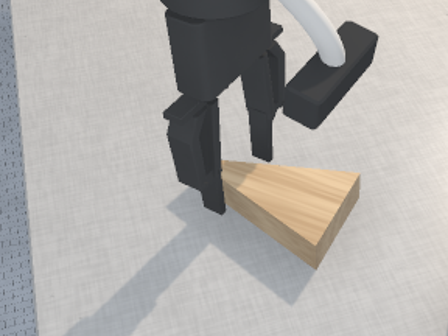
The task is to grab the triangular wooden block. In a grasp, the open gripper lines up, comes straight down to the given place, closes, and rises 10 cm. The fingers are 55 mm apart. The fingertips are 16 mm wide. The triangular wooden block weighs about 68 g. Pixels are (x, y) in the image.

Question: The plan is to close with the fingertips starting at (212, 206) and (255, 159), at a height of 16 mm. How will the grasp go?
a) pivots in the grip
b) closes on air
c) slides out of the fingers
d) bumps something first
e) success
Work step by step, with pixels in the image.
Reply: Way in: clear.
The fingers overlap it by 10 mm from their tips.
Width at the pads: 26 mm
Once gripped, the pads press on it about 15° from head-on.
Weight: about 68 g
Center of mass: (288, 202), 42 mm horizontally from the middle of where it's gripped
The pads can hold that.
Answer: e
